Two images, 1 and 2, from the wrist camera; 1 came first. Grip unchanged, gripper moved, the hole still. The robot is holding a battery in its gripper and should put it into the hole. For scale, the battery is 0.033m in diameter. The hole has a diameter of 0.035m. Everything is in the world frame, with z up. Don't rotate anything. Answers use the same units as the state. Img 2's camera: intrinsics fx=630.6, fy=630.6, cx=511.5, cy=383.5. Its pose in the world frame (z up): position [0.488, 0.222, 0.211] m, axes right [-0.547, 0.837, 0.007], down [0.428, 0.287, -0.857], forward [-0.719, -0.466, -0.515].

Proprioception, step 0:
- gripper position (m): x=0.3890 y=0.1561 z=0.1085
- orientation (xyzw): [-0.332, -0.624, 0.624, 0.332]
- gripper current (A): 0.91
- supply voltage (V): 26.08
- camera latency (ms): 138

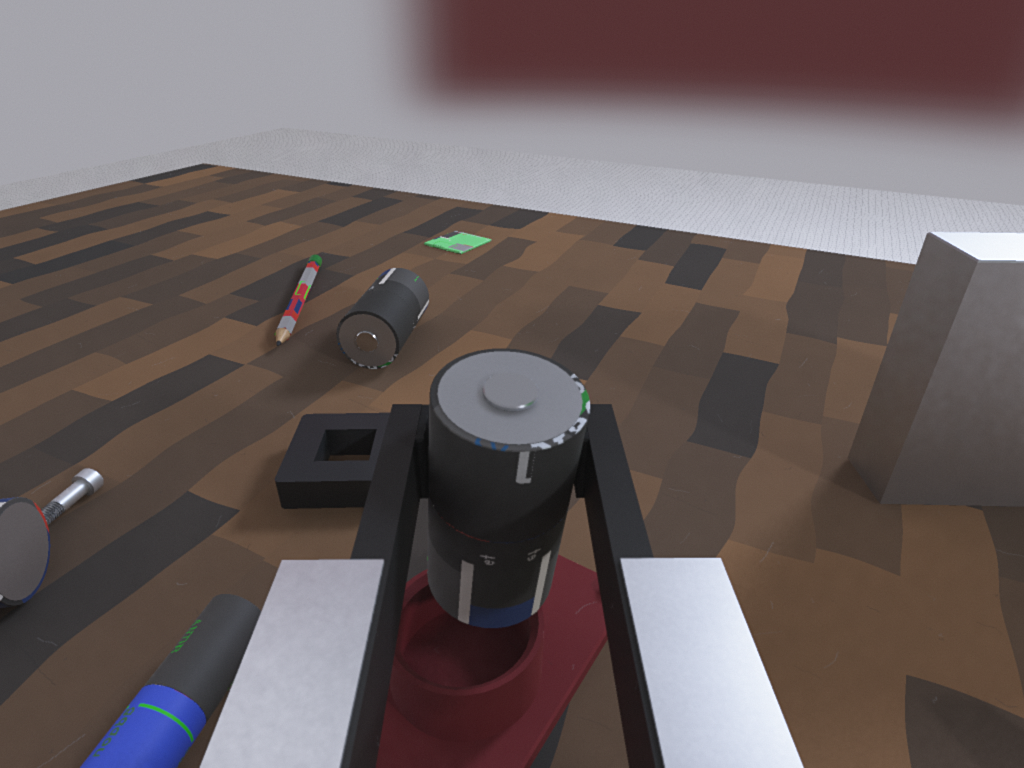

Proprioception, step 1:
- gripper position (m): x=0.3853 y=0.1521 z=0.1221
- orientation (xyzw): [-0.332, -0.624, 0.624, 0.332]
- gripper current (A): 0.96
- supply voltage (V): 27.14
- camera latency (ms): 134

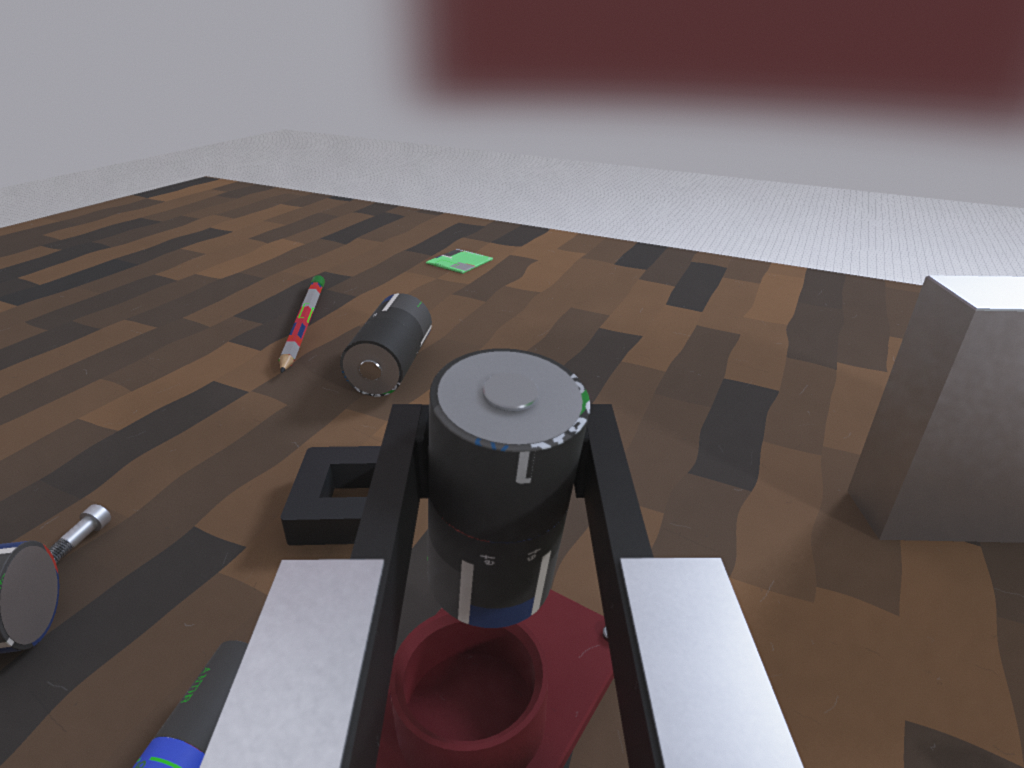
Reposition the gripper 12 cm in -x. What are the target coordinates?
x=0.2653 y=0.1521 z=0.1221
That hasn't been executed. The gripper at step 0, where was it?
x=0.3890 y=0.1561 z=0.1085
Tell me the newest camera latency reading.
134 ms
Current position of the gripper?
x=0.3853 y=0.1521 z=0.1221
